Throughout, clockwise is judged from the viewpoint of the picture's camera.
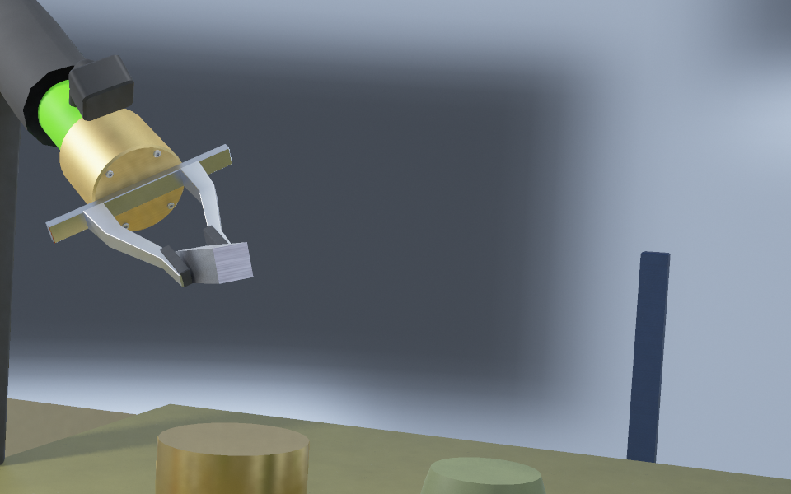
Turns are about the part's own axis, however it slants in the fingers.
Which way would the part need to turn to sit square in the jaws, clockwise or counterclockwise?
Counterclockwise
